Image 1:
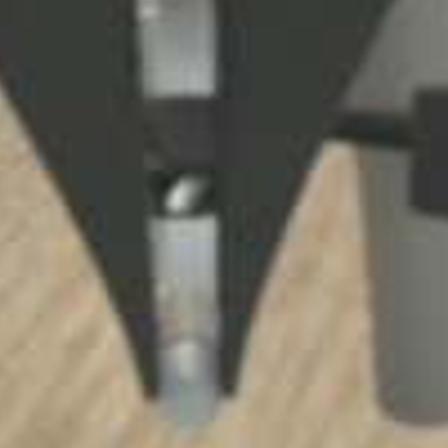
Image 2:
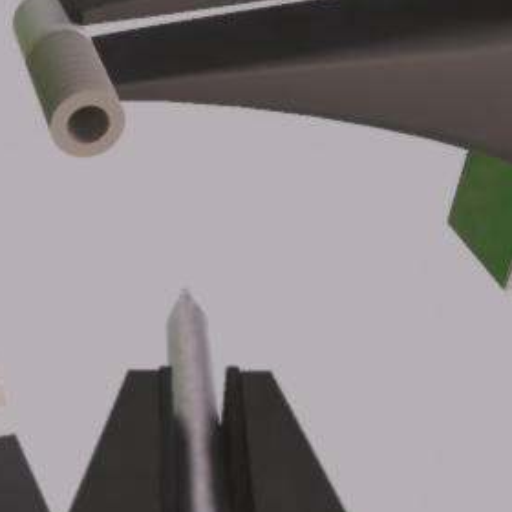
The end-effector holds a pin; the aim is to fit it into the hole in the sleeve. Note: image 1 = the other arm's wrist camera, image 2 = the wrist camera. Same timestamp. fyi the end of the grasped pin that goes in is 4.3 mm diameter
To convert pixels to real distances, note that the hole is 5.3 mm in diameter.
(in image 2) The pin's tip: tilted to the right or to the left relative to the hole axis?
right
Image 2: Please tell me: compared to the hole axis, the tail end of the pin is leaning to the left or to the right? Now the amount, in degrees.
10.6° left
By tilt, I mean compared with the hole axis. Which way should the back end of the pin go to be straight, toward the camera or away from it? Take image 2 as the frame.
Away from the camera, by 14.4°.
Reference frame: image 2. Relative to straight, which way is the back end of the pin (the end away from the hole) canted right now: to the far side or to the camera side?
Camera side
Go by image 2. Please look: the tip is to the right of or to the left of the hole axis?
right
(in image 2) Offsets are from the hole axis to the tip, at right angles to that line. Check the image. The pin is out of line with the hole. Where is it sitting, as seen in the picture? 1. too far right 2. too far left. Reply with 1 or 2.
1
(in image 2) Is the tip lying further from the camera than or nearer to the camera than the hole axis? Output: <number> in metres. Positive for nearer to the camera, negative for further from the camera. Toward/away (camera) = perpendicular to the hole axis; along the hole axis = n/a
-0.0028
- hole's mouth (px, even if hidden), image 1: [186, 308]
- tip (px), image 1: [173, 210]
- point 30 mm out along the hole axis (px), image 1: [183, 224]
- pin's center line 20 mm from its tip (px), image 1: [190, 188]
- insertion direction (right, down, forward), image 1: [0.02, 0.55, -0.83]
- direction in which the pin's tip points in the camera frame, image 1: [-0.16, 0.32, -0.93]
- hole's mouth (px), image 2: [88, 124]
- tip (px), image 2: [184, 290]
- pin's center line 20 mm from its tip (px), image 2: [194, 412]
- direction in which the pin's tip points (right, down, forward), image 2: [-0.03, -0.62, 0.79]
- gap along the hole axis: 0.0294 m
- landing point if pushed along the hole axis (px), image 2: [115, 133]
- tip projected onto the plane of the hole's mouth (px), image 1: [174, 291]
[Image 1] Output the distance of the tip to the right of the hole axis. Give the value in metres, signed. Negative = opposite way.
-0.0019
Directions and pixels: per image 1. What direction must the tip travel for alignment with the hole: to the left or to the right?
right
